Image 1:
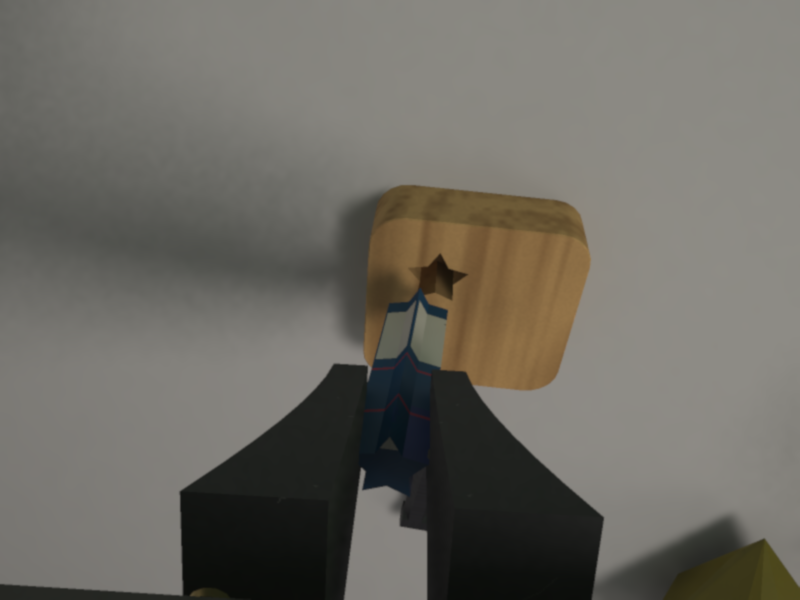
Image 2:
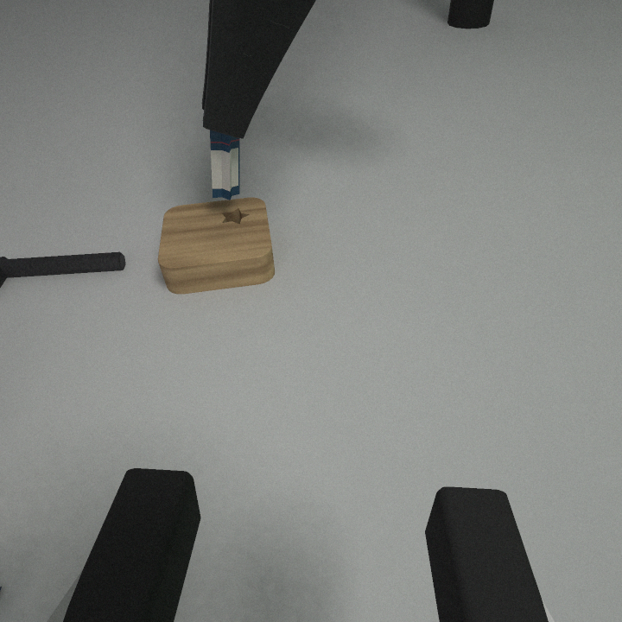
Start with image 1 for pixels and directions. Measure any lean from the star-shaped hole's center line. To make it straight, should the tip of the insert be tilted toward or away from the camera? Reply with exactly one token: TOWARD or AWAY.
TOWARD
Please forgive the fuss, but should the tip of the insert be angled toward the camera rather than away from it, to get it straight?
Yes
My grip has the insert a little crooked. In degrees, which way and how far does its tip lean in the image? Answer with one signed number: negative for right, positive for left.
-3°
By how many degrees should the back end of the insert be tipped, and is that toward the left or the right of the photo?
3°, toward the right.
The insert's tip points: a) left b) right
b
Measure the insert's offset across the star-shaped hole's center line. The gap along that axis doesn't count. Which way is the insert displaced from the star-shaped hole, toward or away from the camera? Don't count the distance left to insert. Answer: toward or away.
away
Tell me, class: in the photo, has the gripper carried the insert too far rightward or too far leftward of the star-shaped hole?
It has carried it too far leftward.
